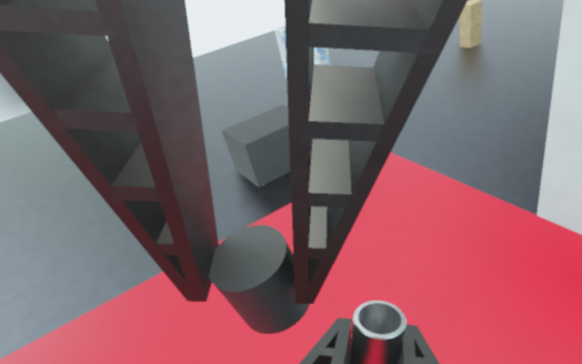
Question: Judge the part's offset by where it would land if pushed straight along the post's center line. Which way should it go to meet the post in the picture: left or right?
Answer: Right

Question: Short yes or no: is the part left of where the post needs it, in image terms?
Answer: Yes

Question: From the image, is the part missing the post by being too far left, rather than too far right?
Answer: Yes

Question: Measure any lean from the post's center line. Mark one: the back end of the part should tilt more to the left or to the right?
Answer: right

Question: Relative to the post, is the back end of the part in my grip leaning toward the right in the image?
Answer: No

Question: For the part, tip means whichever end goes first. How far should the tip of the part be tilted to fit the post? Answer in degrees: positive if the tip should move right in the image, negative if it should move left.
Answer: -17°

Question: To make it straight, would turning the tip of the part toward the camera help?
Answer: Yes

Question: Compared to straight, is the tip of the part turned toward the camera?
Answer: No

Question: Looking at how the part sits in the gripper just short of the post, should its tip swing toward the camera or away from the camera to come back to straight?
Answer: Its tip should swing 16° toward the camera.
